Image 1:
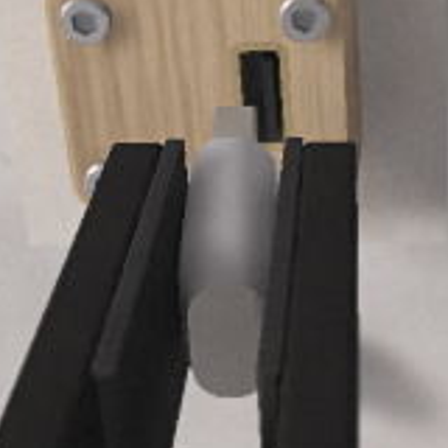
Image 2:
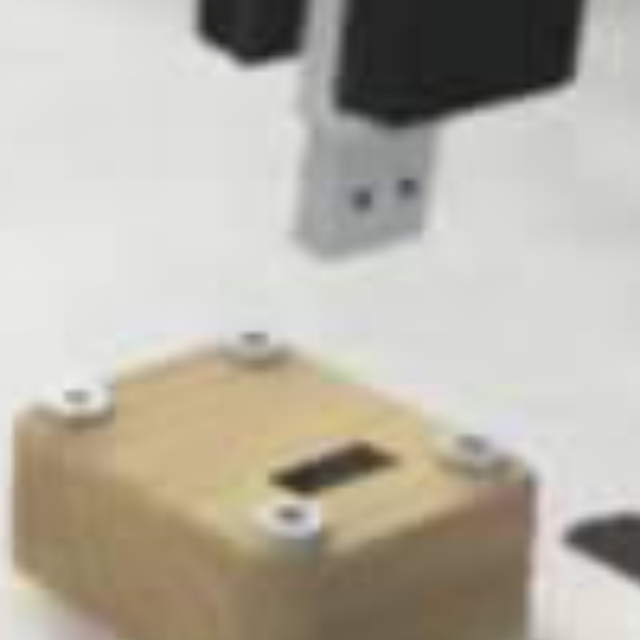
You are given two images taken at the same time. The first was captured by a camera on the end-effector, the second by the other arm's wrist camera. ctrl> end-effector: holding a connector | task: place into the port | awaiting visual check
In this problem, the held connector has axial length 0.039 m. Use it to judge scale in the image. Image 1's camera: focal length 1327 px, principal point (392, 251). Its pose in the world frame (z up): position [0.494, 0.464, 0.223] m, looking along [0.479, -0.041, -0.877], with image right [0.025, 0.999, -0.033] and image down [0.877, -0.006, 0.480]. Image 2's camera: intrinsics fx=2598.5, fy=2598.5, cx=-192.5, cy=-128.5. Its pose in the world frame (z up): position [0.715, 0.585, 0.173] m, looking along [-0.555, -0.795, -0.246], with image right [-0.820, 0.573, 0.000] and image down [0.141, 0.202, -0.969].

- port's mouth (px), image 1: (262, 97)
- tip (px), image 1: (237, 155)
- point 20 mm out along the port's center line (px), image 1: (241, 164)
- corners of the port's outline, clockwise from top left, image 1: (238, 51), (278, 50), (285, 143), (245, 143)
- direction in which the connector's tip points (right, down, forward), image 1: [-0.08, -0.48, 0.87]
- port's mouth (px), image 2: (333, 470)
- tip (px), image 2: (357, 241)
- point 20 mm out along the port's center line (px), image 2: (344, 257)
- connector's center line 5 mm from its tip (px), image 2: (365, 189)
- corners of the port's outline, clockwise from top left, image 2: (260, 478), (361, 440), (404, 462), (302, 501)
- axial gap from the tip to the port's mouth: 21.1 mm
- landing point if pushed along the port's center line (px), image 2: (345, 465)
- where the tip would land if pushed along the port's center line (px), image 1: (260, 85)
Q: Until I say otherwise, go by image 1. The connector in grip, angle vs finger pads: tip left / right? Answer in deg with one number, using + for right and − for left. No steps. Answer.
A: -4
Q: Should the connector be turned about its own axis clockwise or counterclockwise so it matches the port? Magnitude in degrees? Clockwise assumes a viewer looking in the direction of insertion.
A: counterclockwise, 1 degree
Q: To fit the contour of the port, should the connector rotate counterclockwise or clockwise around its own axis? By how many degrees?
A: counterclockwise, 1 degree
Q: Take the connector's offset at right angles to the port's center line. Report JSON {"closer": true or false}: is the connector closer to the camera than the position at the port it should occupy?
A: {"closer": true}
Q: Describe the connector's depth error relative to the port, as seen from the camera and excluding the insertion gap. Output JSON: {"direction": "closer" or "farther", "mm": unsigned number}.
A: {"direction": "closer", "mm": 1.5}
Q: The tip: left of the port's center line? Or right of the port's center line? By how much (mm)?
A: left, 0.7 mm
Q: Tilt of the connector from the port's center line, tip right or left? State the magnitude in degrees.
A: left, 6 degrees
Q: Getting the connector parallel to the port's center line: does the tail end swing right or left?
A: left
